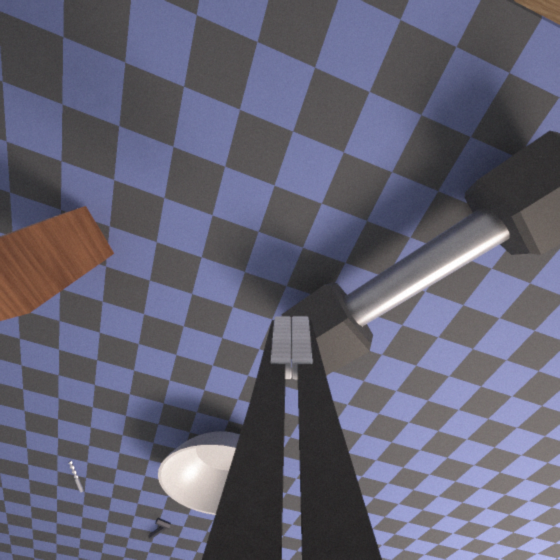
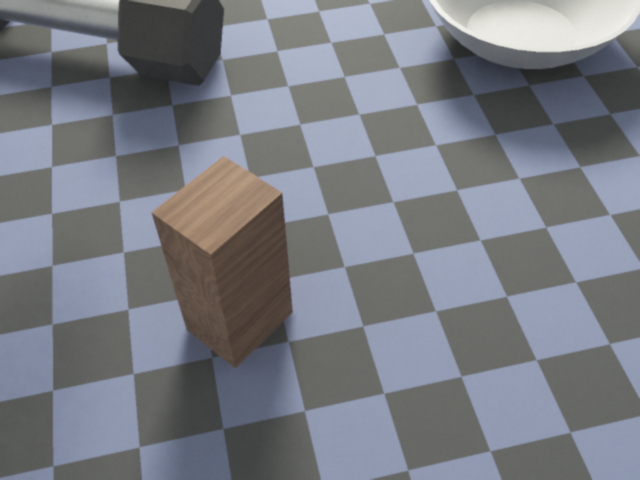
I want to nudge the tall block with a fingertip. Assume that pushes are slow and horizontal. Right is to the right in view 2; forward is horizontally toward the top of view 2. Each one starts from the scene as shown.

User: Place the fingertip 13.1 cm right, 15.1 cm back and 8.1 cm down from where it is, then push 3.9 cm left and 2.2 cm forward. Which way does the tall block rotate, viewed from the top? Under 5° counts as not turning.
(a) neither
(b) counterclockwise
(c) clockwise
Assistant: b

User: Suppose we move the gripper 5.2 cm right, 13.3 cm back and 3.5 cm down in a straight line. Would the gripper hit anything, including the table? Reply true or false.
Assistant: true

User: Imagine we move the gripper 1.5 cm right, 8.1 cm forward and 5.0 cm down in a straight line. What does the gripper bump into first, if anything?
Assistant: The dumbbell
